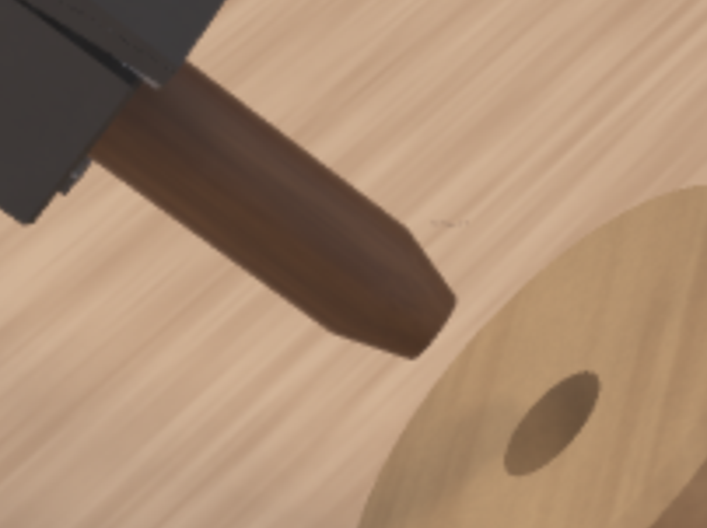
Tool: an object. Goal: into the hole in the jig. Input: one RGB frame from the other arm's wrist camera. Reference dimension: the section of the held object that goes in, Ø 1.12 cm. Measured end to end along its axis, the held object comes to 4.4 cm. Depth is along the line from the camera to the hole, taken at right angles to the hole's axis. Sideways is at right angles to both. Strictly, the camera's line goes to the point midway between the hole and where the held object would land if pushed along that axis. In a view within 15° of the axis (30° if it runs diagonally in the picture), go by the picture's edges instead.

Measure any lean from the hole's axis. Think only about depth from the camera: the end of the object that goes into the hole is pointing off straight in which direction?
Toward the camera

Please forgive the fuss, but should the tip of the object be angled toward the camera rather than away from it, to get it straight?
No

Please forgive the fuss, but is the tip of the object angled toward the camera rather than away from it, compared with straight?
Yes

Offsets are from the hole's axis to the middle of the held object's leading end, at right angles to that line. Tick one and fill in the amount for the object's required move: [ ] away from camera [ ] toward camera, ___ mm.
Toward camera, 3.4 mm

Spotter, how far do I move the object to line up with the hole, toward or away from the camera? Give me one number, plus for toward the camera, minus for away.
+3.4 mm

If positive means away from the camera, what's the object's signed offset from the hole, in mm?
+3.4 mm

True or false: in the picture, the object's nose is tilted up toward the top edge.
True

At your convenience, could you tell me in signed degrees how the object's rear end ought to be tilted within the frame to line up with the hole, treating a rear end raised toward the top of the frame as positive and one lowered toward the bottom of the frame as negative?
+5°

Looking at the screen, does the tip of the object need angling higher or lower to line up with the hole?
Lower
